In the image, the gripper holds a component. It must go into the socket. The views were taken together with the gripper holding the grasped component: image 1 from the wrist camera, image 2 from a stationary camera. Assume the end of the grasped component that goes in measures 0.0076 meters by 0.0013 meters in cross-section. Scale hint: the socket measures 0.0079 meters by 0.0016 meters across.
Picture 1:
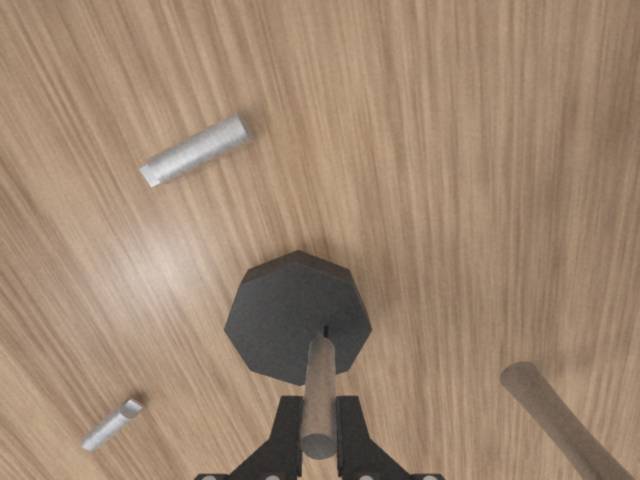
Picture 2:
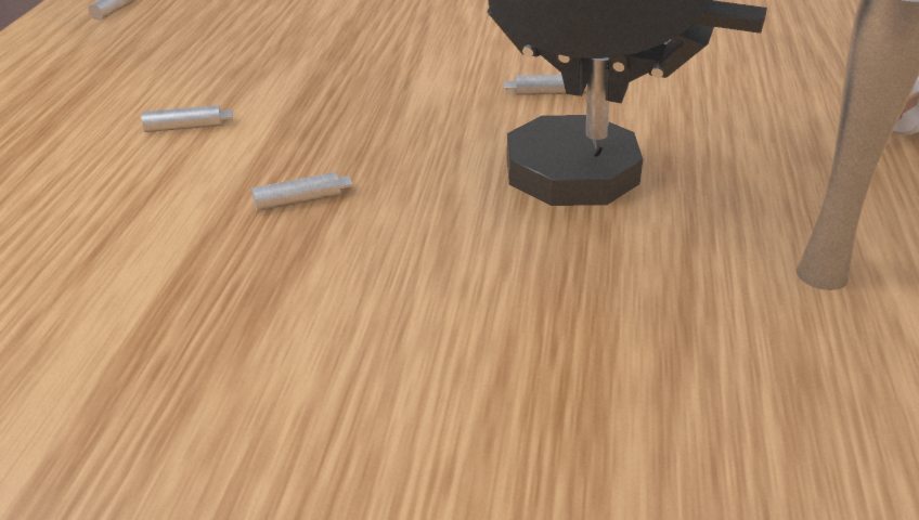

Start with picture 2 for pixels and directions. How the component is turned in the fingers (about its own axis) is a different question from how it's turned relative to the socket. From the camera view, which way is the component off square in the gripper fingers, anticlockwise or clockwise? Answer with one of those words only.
anticlockwise

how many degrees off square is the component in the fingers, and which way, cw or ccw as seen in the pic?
27° ccw

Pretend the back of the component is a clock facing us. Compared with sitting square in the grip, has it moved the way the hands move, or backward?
It has moved backward, 27°.

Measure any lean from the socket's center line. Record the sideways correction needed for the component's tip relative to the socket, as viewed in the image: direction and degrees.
Left, 2°

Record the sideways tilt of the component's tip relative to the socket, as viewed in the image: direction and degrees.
Right, 2°

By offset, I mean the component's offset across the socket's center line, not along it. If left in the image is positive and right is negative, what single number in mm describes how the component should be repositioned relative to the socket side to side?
-1.4 mm

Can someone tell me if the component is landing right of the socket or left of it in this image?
It's landing left of it.

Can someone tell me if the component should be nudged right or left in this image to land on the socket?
It should be nudged right.

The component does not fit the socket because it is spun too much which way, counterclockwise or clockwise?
counterclockwise

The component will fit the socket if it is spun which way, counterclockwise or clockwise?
clockwise

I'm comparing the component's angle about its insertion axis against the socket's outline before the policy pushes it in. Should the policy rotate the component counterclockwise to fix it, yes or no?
No.
